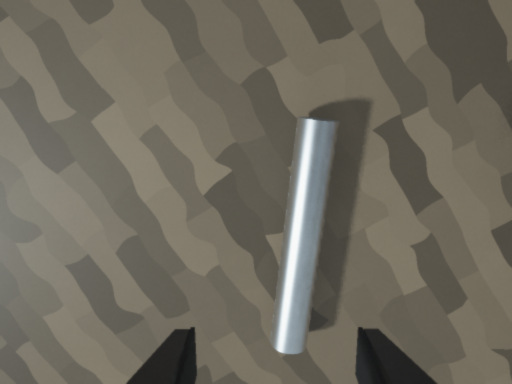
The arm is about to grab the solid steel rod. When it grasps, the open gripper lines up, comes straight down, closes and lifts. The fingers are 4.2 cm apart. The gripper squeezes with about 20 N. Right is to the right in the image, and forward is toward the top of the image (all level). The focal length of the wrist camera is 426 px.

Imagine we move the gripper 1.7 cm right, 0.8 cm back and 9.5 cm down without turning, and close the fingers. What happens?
The fingers miss it, and close on air.

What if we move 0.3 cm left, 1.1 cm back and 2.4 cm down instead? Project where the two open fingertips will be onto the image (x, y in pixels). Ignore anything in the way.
(197, 336) and (327, 336)

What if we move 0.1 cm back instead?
(196, 354) and (356, 354)

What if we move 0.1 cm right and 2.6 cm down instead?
(210, 303) and (341, 303)
